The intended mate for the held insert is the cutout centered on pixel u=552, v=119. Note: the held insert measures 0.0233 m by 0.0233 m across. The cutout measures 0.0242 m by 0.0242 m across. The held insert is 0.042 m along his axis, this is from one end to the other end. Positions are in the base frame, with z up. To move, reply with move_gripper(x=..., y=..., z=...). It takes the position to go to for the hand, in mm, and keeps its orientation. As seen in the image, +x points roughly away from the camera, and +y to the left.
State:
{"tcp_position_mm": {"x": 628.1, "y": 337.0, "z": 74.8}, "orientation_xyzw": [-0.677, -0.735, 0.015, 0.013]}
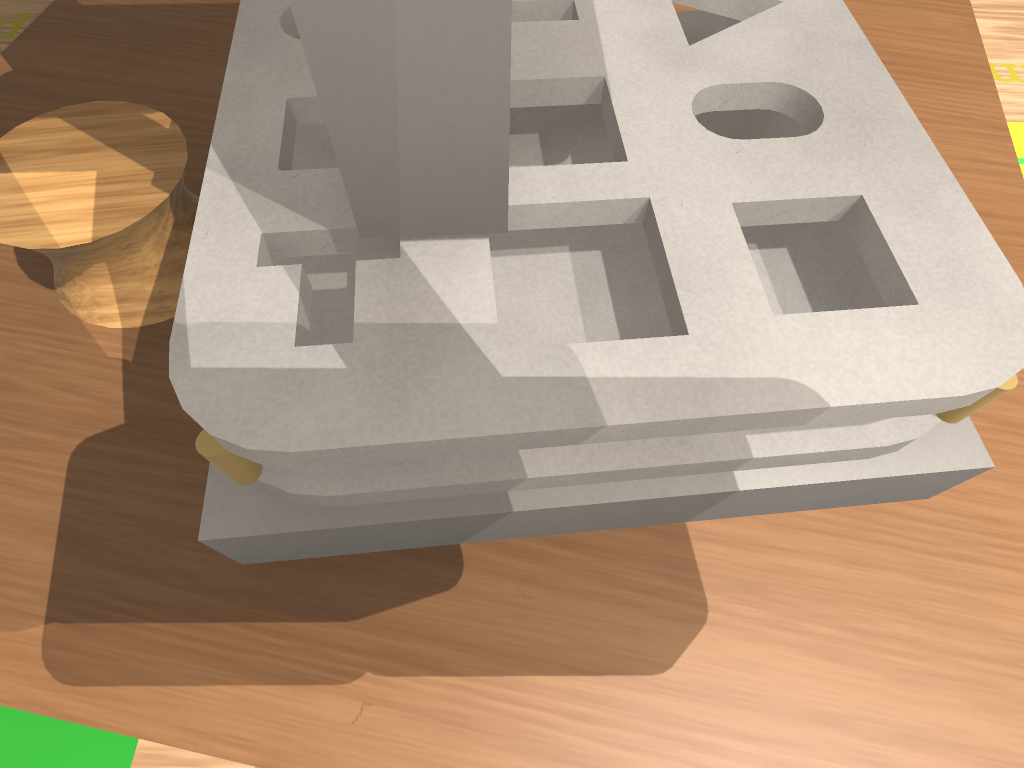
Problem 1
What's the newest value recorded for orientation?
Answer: [-0.677, -0.735, 0.015, 0.013]
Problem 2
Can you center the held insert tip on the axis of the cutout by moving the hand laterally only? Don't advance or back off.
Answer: move_gripper(x=647.7, y=316.9, z=74.8)
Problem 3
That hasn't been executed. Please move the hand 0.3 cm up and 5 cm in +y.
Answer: move_gripper(x=628.1, y=387.0, z=77.8)
